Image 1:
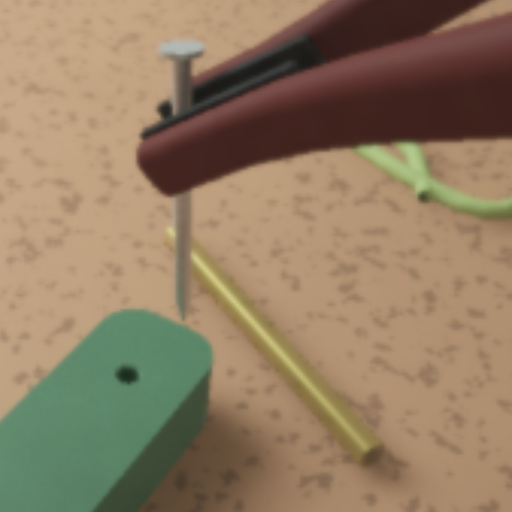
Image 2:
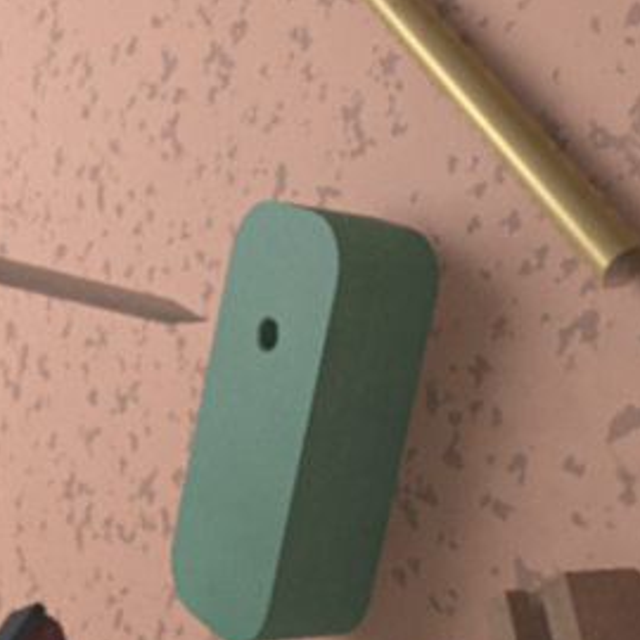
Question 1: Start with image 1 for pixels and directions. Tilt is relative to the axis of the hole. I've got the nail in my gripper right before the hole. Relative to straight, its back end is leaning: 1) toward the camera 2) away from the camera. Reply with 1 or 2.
2
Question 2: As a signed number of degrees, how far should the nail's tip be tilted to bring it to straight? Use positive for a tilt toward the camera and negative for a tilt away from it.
-9.5°
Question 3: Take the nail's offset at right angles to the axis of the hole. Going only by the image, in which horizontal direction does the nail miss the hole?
Rightward
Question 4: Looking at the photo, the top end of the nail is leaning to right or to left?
left
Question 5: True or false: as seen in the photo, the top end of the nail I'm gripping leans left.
True
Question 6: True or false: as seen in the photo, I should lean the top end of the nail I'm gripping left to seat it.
False
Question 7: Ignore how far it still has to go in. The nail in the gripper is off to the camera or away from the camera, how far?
To the camera, 2 mm.
